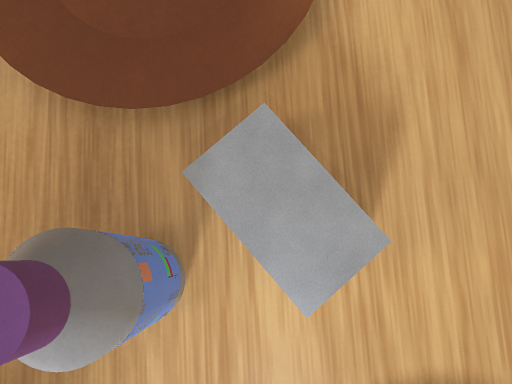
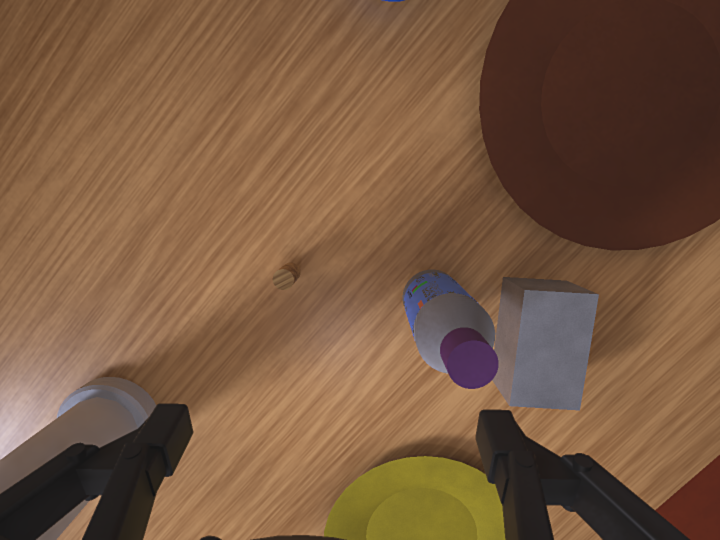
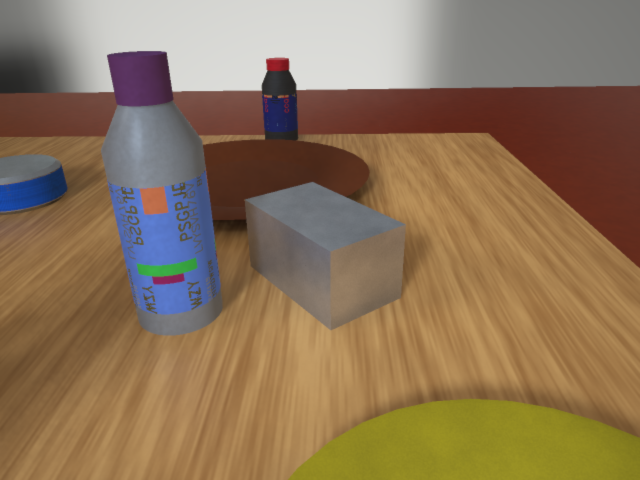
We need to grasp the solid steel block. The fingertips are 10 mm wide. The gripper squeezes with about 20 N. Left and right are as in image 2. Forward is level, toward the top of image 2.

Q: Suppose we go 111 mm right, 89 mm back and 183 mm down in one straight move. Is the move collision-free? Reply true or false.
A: true
